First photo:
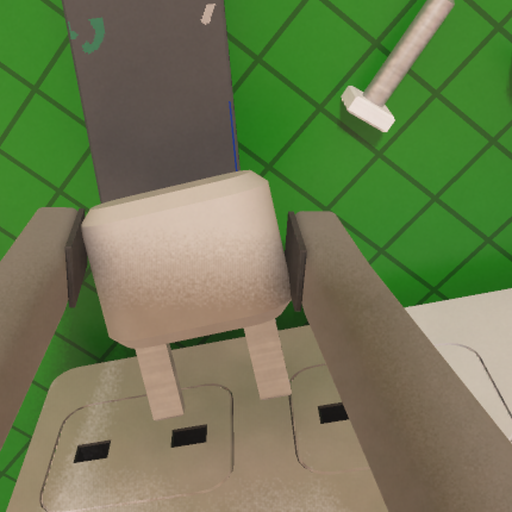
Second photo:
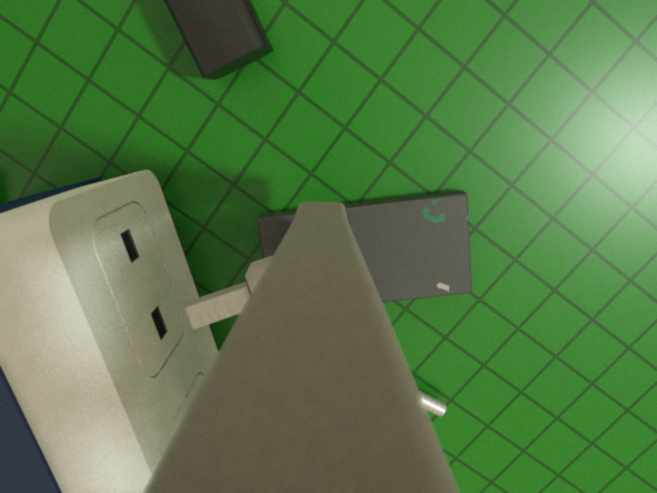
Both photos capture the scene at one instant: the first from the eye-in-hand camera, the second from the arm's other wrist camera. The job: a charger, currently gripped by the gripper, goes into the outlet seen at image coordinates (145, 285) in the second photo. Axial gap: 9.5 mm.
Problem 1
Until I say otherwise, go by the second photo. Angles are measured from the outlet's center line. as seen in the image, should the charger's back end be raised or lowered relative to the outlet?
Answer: it should be lowered.
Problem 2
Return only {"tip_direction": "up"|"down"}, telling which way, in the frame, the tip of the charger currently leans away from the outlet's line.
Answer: {"tip_direction": "down"}
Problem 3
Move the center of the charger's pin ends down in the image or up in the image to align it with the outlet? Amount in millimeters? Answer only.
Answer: 20.6 mm up
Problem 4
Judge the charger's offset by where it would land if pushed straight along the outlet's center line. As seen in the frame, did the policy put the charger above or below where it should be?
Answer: Below
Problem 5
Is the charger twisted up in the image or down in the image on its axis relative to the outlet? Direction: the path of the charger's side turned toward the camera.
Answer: Down
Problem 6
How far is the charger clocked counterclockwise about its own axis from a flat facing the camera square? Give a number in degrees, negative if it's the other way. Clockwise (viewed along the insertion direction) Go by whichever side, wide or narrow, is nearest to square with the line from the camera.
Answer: +25
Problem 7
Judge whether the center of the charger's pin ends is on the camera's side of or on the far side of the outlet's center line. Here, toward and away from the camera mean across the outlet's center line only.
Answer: Far side
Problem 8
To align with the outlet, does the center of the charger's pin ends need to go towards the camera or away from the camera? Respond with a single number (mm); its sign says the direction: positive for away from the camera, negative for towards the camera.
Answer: -3.5
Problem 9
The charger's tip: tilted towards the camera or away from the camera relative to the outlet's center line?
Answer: Towards
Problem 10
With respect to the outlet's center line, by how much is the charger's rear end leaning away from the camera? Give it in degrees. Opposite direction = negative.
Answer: +15
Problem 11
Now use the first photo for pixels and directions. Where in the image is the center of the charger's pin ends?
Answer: (222, 405)
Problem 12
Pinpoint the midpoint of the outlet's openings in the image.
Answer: (140, 443)
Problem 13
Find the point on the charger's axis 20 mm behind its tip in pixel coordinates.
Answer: (199, 311)
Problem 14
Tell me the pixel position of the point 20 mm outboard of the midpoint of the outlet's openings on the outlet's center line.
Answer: (113, 370)
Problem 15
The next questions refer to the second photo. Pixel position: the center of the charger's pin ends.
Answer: (201, 353)
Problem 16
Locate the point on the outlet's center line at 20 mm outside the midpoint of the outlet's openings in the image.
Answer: (218, 267)
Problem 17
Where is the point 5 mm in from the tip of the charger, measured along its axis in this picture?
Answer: (219, 346)
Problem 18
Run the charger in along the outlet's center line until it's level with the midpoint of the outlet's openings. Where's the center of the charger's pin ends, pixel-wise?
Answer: (167, 360)
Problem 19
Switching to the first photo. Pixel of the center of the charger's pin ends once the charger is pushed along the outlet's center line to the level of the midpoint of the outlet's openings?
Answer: (233, 440)
